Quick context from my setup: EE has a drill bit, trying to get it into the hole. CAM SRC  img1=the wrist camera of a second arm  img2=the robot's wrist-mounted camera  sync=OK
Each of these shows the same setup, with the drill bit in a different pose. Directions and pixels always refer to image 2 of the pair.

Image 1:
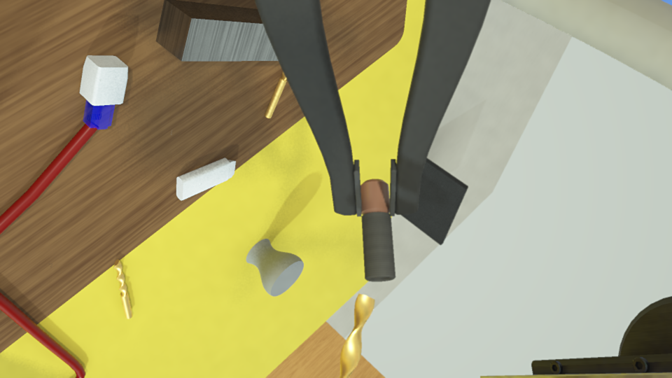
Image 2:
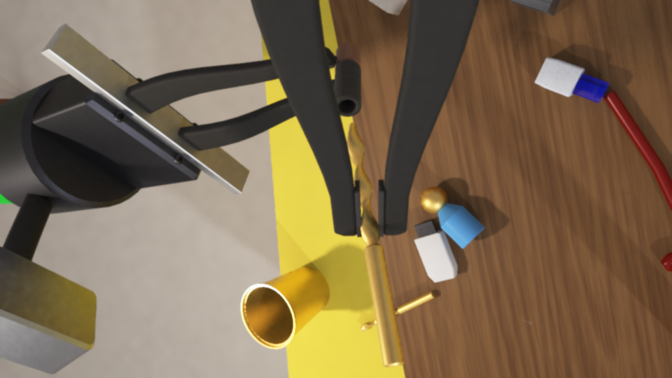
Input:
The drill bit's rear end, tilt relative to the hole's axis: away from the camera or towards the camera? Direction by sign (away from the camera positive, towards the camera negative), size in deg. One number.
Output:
+17
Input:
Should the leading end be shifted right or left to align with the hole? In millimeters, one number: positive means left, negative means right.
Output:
+1.7
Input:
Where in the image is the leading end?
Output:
[352, 126]

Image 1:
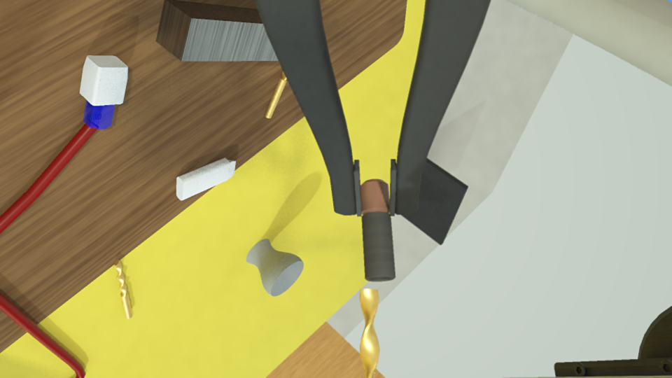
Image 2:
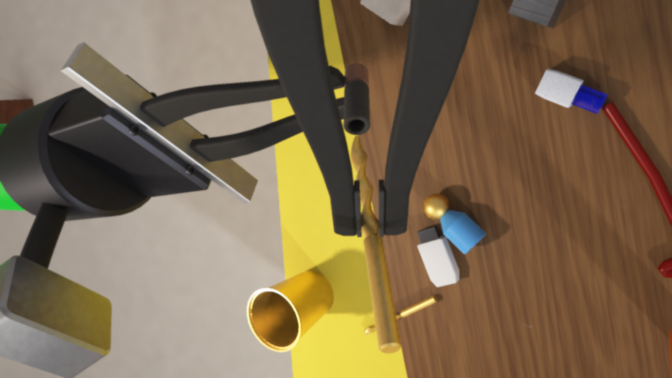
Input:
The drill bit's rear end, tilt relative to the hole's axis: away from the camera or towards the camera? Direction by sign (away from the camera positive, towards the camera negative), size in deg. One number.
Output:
0
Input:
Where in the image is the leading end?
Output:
[356, 141]
